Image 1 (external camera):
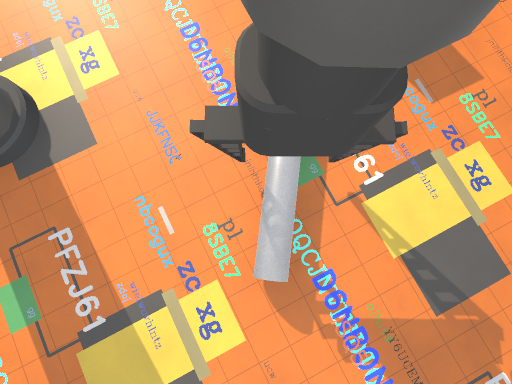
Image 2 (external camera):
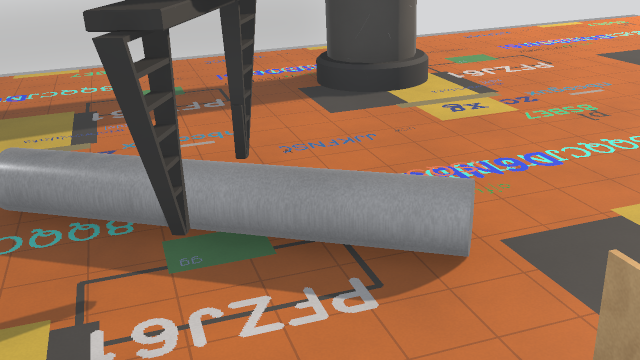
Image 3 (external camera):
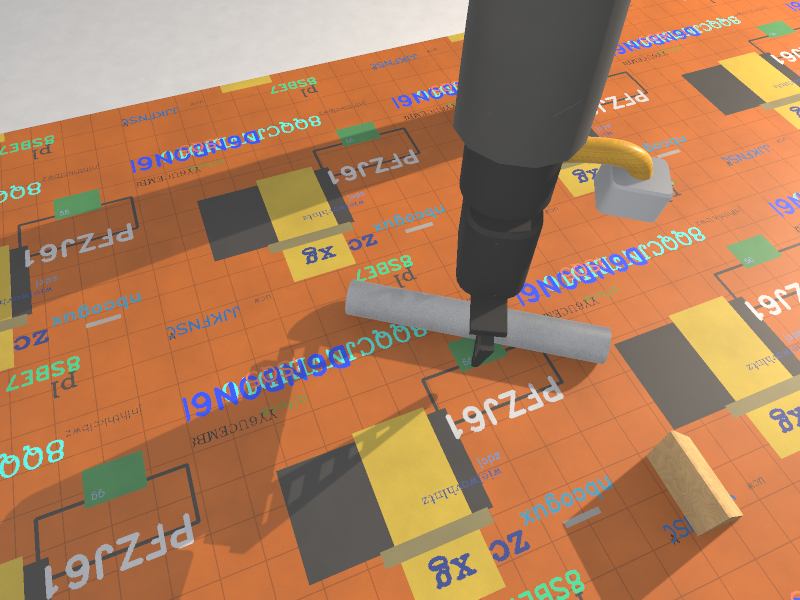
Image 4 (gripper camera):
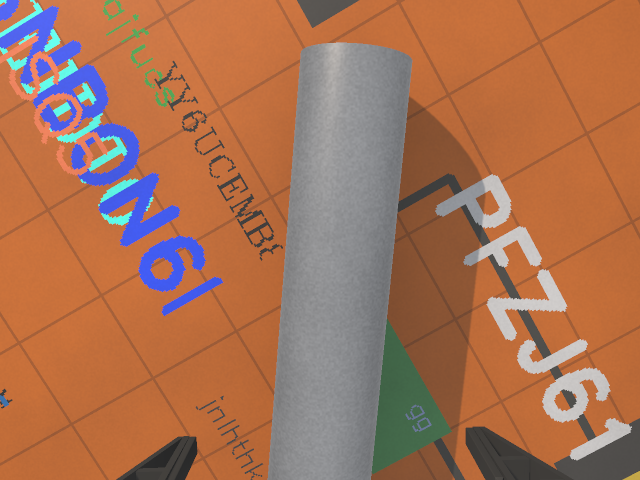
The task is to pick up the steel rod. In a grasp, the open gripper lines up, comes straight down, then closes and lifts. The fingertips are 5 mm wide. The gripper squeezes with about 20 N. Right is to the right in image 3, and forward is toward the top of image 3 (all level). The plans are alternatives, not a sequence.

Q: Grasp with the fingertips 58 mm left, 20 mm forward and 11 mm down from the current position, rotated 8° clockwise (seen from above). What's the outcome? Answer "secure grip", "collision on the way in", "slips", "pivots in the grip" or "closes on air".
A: pivots in the grip

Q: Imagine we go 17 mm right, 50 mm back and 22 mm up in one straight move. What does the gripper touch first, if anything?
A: Nothing

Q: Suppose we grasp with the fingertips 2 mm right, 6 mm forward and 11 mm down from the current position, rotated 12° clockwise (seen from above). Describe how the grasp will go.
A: It's held firmly, and lifts cleanly.
